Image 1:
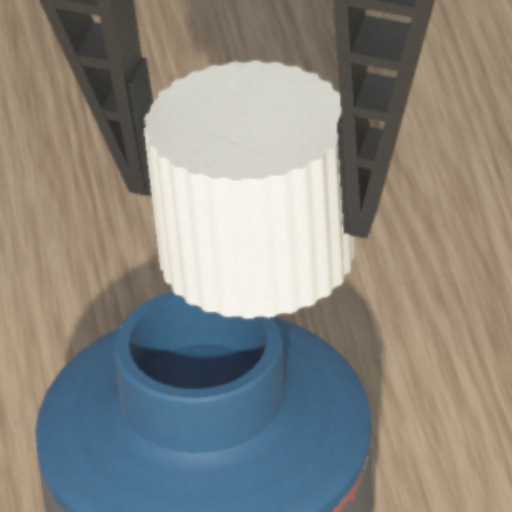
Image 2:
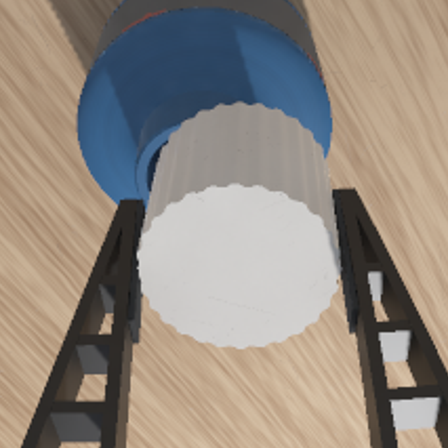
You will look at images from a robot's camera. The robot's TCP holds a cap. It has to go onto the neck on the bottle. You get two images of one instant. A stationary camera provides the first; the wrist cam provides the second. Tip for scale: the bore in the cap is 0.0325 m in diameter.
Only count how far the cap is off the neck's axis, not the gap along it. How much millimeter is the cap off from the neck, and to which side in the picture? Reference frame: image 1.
12.1 mm to the right
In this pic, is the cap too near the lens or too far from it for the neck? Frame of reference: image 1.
Too far
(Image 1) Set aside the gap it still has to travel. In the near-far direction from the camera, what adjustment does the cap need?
Move it nearer the camera.
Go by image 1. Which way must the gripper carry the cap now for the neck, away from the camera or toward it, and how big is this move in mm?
Toward the camera, 5.6 mm.
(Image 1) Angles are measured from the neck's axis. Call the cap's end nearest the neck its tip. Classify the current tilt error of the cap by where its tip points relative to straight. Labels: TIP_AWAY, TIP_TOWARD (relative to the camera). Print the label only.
TIP_TOWARD
